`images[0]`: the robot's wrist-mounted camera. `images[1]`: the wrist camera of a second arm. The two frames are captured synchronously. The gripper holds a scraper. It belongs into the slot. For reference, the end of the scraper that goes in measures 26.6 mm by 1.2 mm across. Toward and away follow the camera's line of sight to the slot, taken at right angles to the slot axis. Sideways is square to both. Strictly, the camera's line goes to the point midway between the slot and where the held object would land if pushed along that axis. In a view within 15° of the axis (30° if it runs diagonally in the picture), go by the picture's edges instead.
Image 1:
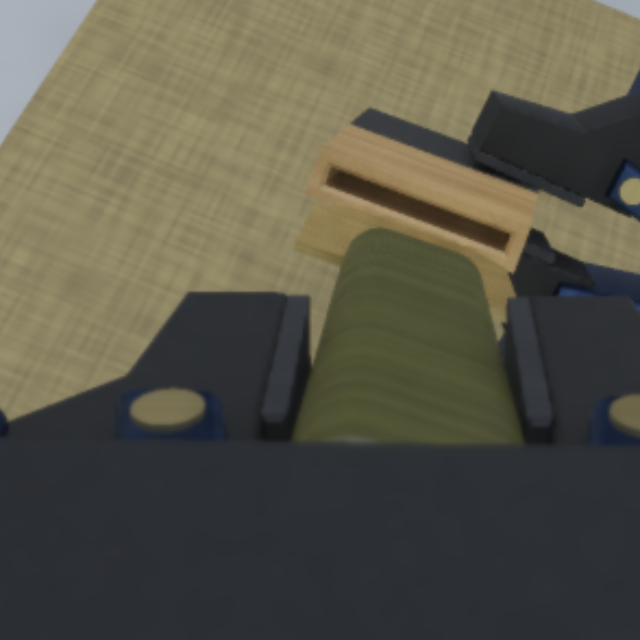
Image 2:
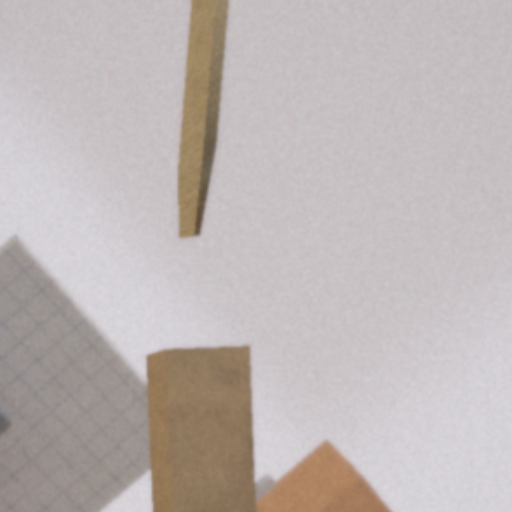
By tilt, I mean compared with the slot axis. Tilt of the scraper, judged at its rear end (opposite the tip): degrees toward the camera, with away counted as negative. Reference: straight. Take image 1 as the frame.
7.7°

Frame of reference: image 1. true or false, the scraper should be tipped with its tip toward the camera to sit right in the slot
true

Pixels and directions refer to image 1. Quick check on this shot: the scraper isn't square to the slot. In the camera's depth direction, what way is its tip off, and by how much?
Away from the camera, 7.7°

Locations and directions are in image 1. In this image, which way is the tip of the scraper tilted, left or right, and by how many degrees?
Left, 4.9 degrees

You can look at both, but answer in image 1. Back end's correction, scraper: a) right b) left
b

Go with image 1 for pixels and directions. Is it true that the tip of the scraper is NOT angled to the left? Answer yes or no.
no

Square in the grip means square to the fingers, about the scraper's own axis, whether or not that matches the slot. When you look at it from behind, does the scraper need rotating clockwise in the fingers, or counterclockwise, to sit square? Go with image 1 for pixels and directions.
counterclockwise

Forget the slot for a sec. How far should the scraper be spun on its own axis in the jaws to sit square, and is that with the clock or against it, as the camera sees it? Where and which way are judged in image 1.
18.4 degrees against the clock
